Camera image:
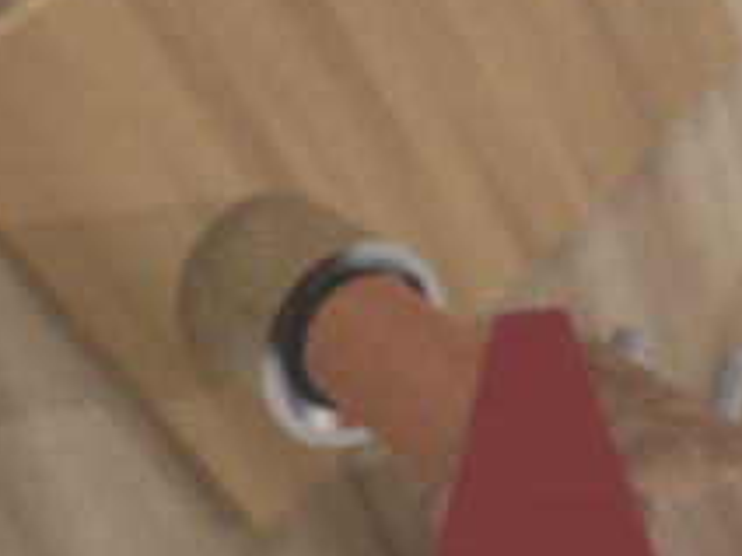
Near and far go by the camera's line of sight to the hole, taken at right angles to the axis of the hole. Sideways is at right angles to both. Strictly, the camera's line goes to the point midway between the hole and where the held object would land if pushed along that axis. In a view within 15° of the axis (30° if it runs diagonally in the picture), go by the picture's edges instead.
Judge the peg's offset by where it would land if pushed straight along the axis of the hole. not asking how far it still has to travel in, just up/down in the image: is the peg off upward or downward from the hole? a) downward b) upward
b
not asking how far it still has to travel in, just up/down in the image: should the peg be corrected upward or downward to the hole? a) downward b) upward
a
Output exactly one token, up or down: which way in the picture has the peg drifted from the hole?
up
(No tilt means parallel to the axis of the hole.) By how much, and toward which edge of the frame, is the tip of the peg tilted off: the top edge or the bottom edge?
3° toward the top edge
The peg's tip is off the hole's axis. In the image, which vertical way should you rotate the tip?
Down
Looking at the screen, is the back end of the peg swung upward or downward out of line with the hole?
downward
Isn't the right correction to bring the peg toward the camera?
No
